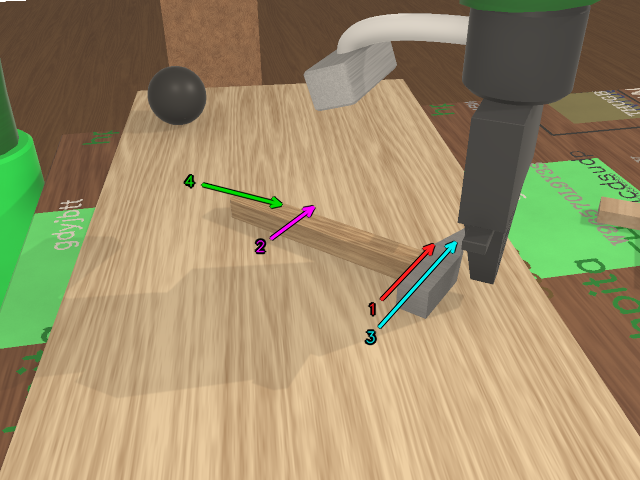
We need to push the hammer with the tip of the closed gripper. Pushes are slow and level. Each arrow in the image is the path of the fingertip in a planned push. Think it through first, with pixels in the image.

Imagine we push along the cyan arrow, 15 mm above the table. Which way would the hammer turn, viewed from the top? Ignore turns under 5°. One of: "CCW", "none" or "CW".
Center of mass: [420, 268]
Path: [379, 326] to [454, 243]
Looking along the push, its line passes 9 mm right of the center of mass.
Pushing on the right turns it counterclockwise.
Answer: CCW
